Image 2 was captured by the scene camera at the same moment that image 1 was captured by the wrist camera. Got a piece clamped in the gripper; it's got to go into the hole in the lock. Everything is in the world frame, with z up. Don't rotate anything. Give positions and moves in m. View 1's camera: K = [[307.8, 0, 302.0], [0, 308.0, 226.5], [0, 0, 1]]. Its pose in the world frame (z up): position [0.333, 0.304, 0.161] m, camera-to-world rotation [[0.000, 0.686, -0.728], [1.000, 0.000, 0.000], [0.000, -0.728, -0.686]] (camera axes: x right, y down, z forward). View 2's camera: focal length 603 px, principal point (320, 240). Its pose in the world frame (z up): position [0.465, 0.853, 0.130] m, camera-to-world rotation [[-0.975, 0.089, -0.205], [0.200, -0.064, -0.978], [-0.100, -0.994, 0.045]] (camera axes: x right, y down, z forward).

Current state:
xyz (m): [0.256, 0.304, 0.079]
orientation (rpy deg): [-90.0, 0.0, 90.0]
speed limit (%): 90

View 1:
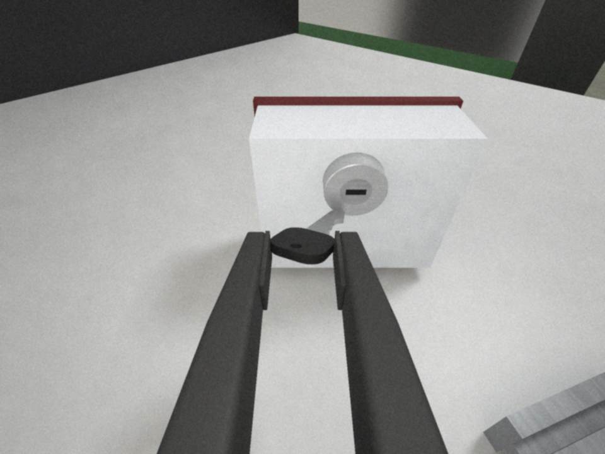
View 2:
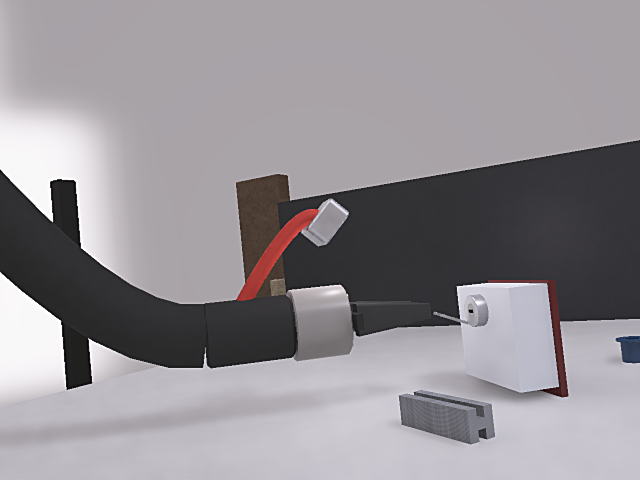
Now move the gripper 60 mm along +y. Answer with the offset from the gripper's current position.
[0.000, 0.060, 0.000]

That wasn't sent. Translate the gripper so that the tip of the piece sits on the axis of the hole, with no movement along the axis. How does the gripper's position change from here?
[0.000, 0.006, 0.012]
